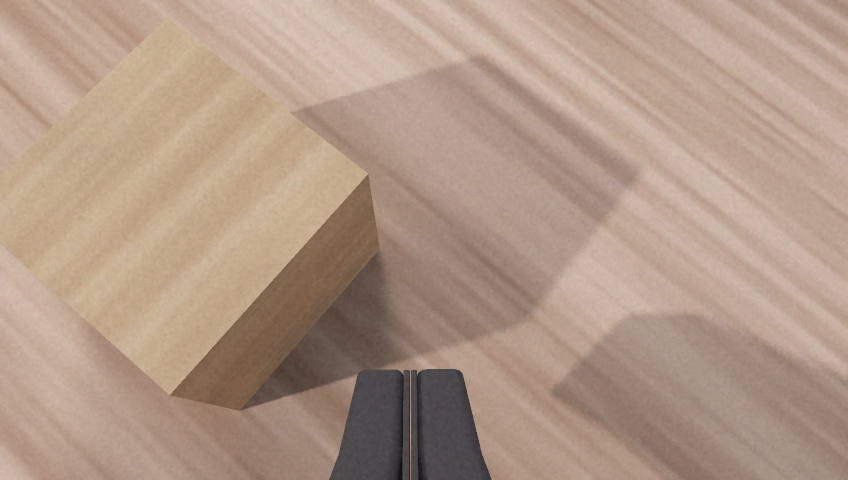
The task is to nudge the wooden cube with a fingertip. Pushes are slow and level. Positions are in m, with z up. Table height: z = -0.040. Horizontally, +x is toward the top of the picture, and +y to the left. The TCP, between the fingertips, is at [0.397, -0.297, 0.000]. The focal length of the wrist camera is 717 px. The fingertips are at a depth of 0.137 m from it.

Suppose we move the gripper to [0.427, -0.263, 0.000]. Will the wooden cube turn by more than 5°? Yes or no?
No

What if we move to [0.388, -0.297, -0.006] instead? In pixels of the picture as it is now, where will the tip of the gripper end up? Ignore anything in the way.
[410, 459]

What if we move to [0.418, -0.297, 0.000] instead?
[407, 302]

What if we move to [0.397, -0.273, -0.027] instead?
[300, 417]

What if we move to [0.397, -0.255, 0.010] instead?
[169, 408]
